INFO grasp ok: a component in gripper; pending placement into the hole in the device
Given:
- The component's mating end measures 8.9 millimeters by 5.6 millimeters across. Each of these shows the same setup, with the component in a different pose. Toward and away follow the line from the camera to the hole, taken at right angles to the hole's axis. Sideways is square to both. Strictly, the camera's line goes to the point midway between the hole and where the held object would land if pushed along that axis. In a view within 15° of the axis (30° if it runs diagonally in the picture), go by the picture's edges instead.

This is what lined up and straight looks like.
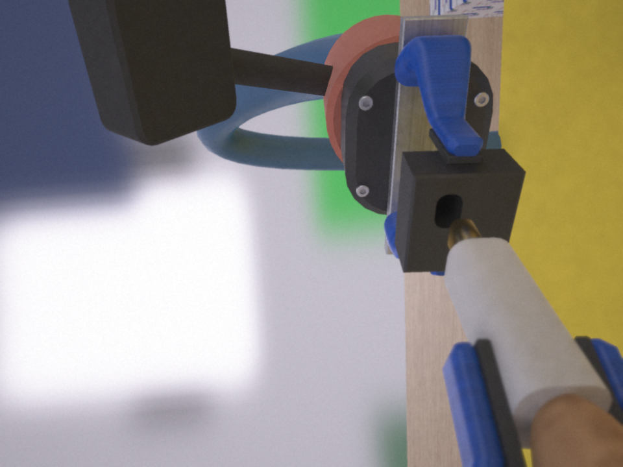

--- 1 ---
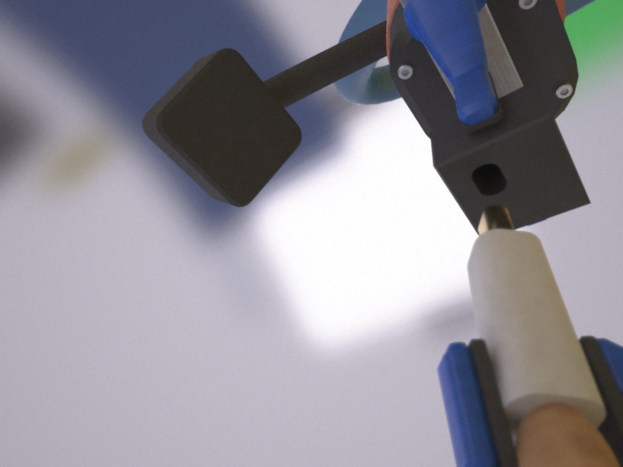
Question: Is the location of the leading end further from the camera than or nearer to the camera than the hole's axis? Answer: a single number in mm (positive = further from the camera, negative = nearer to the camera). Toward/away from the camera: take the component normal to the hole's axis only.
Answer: 2
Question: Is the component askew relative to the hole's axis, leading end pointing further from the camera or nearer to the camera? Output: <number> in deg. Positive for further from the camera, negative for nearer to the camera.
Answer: 6
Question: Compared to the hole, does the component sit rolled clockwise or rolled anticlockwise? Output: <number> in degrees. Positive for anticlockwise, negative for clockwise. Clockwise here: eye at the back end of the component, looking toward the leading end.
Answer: -36
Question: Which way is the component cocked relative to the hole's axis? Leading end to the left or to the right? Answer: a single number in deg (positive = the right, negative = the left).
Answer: -2
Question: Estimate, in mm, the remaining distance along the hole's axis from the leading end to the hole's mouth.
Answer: 12 mm

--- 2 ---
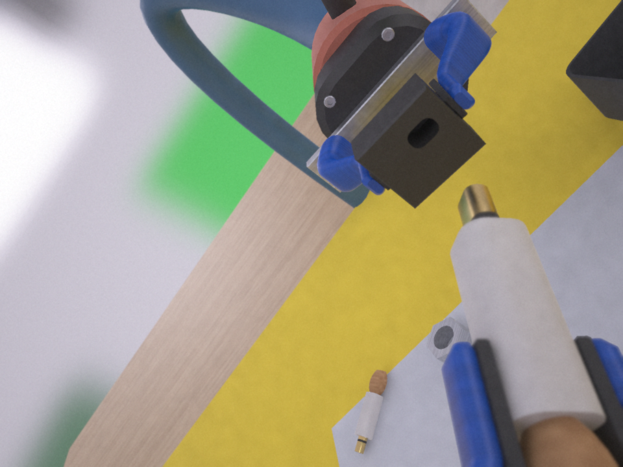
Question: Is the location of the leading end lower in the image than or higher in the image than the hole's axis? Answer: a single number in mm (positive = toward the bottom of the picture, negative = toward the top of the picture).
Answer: -1
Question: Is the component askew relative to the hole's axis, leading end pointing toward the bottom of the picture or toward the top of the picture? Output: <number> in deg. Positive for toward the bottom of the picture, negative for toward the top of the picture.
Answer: -16
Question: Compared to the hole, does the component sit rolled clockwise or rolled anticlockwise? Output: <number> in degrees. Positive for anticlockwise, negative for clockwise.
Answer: 37
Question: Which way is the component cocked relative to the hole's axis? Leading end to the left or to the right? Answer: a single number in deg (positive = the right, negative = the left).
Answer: 1
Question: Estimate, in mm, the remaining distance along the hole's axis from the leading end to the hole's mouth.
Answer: 45 mm

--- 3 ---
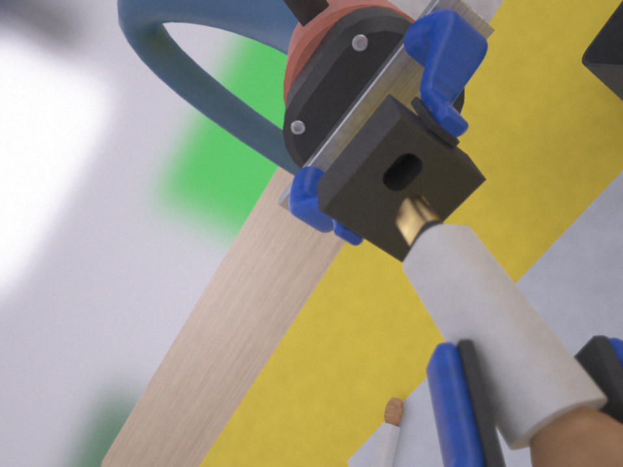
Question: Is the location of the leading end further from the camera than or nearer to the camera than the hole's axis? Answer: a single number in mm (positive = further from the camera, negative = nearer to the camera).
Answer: 5
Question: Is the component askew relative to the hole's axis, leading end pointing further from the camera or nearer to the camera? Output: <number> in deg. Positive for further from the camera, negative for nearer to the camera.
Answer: -19
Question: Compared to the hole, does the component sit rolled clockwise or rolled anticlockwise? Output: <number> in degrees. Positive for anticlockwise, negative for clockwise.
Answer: 19
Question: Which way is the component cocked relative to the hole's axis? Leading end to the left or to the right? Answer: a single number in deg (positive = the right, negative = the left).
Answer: -10
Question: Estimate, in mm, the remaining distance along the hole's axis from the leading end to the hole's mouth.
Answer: 9 mm

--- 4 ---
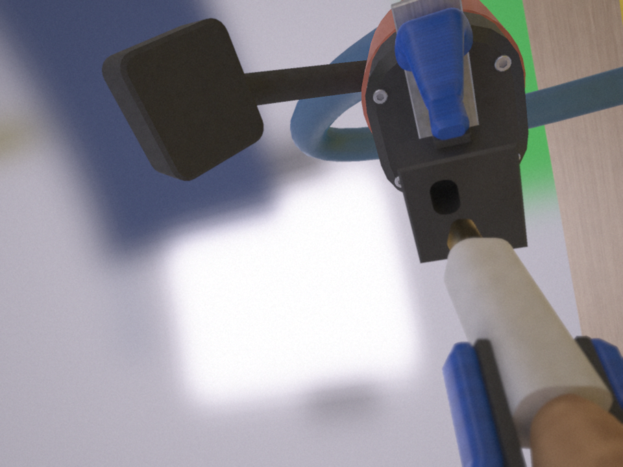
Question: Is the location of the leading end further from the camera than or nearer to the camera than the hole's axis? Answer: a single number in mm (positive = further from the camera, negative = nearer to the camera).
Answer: 5
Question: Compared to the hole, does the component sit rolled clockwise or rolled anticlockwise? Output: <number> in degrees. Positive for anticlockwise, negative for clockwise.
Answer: -19
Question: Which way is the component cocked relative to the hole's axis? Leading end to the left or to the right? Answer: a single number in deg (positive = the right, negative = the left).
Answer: -10
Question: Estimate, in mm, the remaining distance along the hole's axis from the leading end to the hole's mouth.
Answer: 10 mm

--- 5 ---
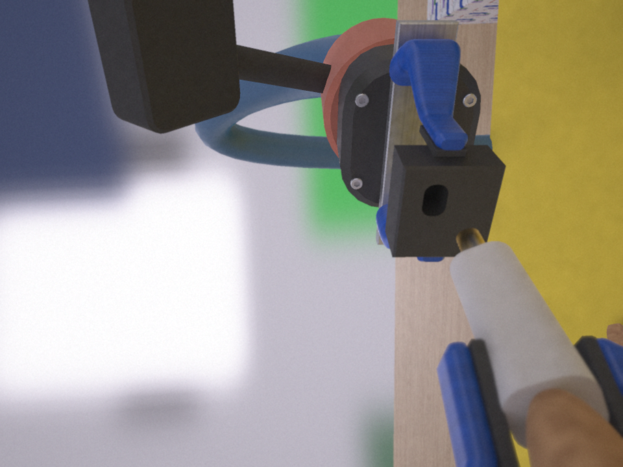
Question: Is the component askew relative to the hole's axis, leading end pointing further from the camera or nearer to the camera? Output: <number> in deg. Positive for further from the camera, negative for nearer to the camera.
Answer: 5
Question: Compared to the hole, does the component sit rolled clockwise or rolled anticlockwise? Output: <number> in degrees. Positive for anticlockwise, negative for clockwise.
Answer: 27
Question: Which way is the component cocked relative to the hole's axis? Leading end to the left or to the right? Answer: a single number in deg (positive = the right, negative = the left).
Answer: 1
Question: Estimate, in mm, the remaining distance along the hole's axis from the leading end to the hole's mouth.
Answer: 22 mm

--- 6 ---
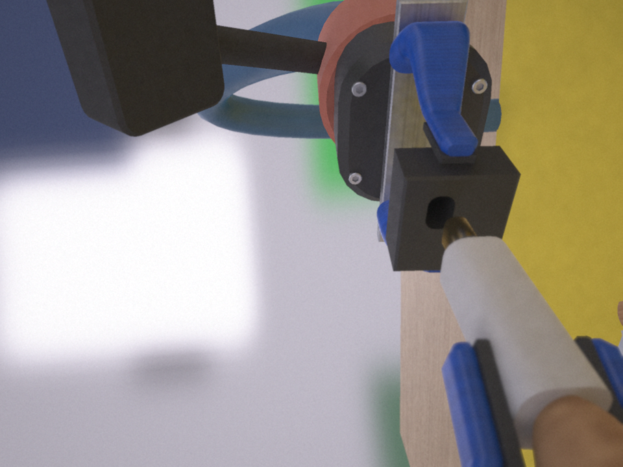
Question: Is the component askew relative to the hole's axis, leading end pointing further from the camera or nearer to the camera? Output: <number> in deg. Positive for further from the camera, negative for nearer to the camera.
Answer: 2
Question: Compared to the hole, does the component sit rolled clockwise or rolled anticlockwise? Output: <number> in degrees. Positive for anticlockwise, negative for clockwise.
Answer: 0
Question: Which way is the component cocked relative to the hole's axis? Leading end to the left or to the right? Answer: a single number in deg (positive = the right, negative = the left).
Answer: -3
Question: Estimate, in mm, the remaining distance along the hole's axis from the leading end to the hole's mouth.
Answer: 8 mm

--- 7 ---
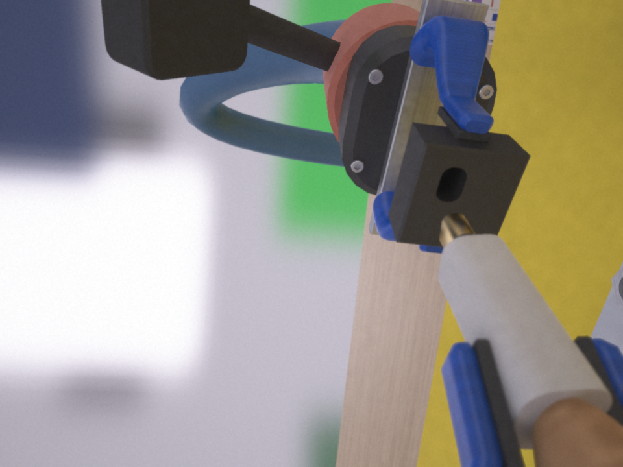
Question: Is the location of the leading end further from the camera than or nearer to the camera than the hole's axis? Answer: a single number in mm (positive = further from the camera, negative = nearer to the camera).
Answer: 1
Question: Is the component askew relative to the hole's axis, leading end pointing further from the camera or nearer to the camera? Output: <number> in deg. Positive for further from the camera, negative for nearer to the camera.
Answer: -3
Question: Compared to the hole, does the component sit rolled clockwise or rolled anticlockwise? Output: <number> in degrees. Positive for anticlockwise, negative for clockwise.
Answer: 9
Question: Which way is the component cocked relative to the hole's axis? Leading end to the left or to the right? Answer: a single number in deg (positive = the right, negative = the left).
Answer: -1
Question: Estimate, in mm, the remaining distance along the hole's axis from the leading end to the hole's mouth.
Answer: 16 mm
